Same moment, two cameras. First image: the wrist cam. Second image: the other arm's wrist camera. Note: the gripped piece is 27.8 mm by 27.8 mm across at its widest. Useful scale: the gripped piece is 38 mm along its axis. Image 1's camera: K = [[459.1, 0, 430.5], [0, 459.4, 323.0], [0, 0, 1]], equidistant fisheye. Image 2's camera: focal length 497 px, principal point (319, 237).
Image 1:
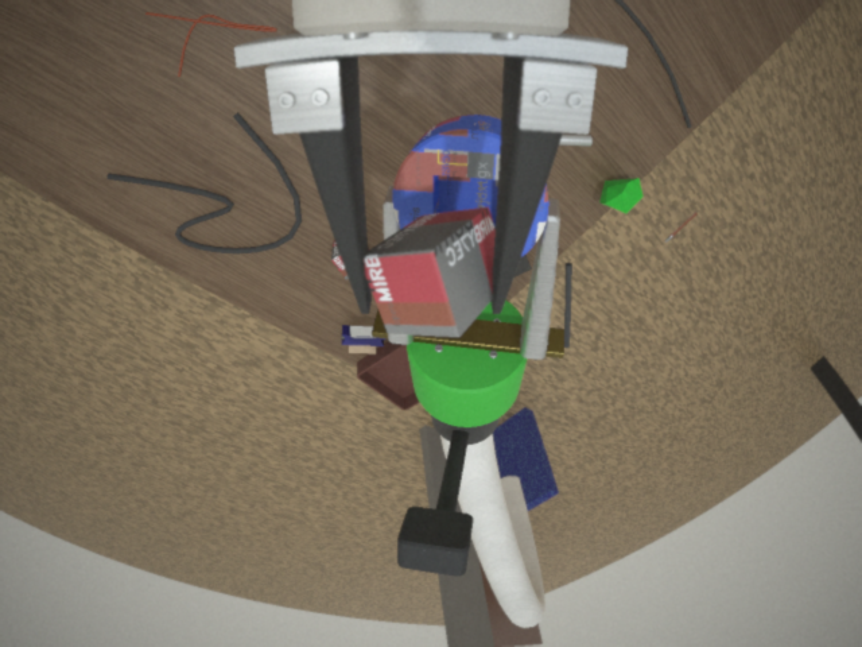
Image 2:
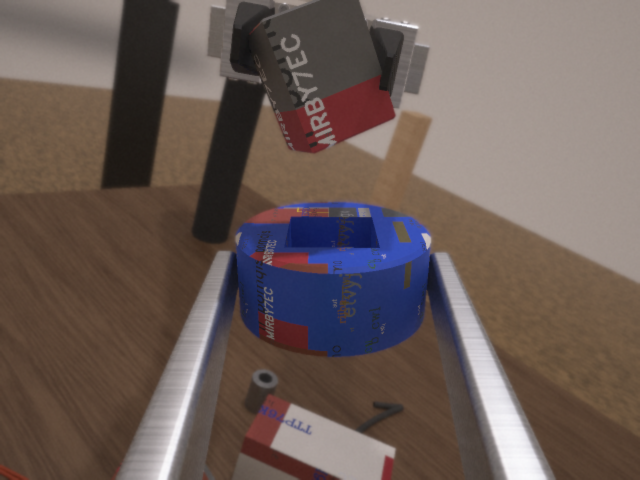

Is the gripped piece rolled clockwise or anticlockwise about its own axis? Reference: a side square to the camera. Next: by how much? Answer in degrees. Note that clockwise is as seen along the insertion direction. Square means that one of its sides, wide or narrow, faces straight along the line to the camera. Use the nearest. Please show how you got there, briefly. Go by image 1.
Across its leading end, its midline runs from (455, 212) to (474, 279)
Square to the camera, that would run from (440, 219) to (488, 274)
So it's rolled about 30° clockwise
Answer: clockwise, 30 deg

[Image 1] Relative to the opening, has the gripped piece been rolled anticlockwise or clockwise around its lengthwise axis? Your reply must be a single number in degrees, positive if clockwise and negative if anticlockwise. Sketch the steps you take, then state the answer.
Across its leading end, its midline runs from (455, 212) to (474, 279)
Matched to the opening, that would run from (466, 213) to (463, 278)
So it's rolled about 20° anticlockwise
Answer: -20

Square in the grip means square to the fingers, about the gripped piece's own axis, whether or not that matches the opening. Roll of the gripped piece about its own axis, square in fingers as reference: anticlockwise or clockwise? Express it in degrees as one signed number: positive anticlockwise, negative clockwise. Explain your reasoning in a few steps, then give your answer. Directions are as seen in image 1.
Across its leading end, its midline runs from (455, 212) to (474, 279)
Square in the fingers, that would run from (466, 213) to (463, 278)
So it's rolled about 19° anticlockwise
Answer: 19
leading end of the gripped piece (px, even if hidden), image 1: (464, 246)
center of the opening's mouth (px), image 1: (467, 210)
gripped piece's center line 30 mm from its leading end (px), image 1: (420, 284)
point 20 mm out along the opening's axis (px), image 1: (462, 232)
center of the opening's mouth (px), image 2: (331, 230)
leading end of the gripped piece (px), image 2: (339, 135)
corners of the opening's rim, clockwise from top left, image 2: (290, 216), (372, 217), (380, 247), (284, 247)
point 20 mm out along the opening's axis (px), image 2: (332, 172)
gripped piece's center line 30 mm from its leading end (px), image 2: (304, 39)
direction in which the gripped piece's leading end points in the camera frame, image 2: [0.35, 0.88, 0.31]
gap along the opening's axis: 31.9 mm
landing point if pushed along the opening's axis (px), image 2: (338, 230)
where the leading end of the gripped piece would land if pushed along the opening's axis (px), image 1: (473, 210)
